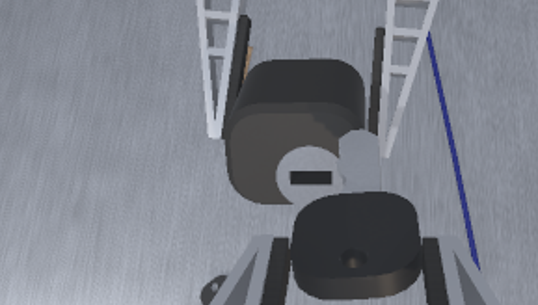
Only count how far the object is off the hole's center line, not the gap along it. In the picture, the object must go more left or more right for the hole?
More left

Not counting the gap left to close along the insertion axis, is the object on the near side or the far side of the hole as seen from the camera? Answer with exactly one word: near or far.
near

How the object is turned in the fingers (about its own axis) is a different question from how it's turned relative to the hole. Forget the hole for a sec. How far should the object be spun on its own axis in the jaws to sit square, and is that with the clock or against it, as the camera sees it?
4.7 degrees with the clock

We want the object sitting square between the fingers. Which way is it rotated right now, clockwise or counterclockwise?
Right now it's rotated counterclockwise, by 4.7°.

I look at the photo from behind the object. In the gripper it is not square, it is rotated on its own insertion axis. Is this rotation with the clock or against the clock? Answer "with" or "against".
against

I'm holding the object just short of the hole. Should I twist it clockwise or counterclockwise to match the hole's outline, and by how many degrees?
Clockwise, 4.7 degrees.

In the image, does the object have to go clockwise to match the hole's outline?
Yes.

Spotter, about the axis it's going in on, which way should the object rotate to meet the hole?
Clockwise
